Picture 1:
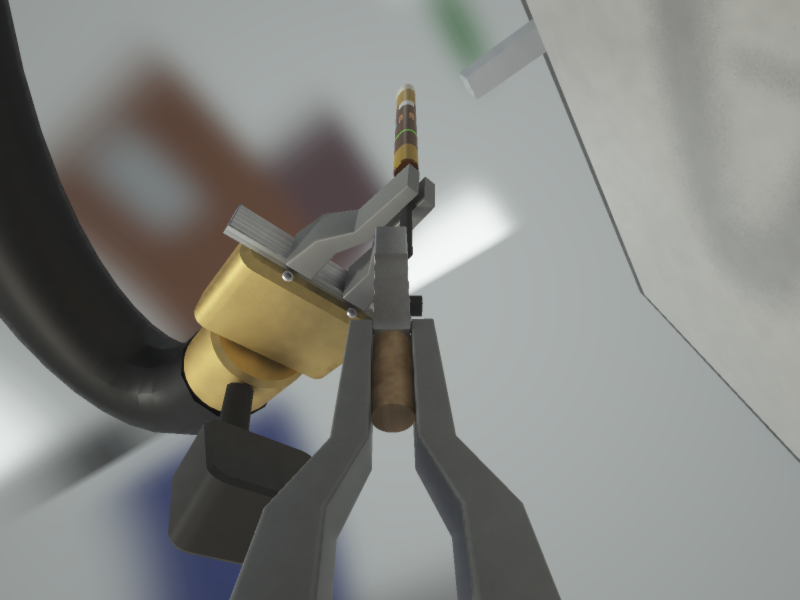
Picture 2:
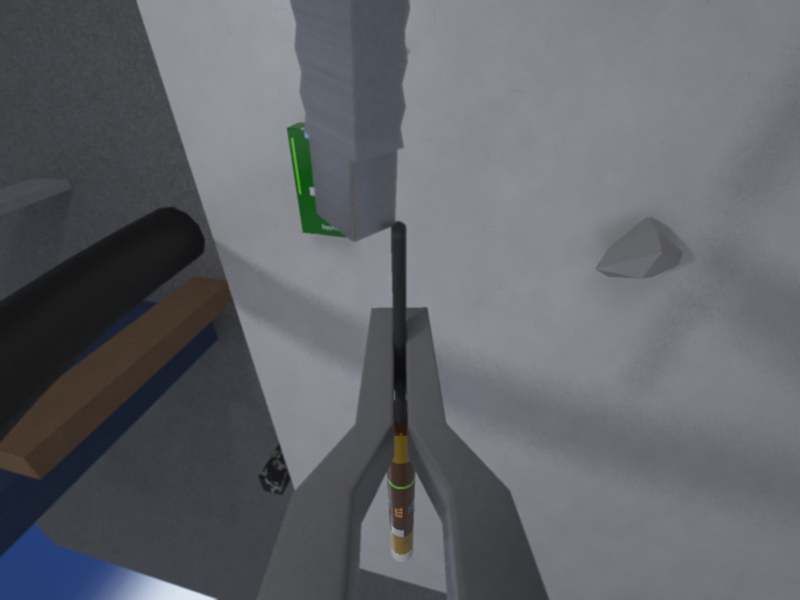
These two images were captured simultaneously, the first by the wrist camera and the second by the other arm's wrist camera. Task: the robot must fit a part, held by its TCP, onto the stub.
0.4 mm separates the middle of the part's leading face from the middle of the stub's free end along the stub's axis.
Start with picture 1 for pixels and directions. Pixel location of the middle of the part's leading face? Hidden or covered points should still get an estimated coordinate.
[390, 242]
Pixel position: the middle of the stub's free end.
[405, 257]
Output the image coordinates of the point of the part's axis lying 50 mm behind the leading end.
[392, 373]
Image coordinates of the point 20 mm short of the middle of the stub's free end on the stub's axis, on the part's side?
[405, 299]
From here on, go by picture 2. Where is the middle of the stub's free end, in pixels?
[398, 226]
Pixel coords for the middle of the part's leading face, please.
[355, 219]
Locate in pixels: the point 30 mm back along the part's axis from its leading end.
[348, 28]
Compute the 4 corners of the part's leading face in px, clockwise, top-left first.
[315, 214], [357, 199], [396, 225], [353, 243]
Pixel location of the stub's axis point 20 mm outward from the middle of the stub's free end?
[397, 111]
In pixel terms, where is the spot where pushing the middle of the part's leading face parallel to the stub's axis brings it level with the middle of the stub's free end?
[355, 221]
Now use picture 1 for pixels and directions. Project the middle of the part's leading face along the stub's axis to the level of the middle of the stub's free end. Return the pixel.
[390, 241]
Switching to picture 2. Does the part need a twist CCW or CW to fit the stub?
It needs a 40° twist CW.
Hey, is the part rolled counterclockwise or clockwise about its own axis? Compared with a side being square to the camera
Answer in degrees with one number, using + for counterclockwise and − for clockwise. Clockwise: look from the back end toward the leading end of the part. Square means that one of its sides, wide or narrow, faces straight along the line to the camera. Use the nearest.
35
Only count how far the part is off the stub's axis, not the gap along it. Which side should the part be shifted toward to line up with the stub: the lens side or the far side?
the lens side
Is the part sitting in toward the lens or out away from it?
out
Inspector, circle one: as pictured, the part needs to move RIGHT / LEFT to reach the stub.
Right
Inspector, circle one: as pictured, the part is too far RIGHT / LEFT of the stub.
Left
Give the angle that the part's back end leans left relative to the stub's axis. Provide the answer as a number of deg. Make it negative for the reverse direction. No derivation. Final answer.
-3
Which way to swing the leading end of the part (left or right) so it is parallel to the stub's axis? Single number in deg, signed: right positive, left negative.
3
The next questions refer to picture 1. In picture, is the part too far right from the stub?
No
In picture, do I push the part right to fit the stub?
Yes
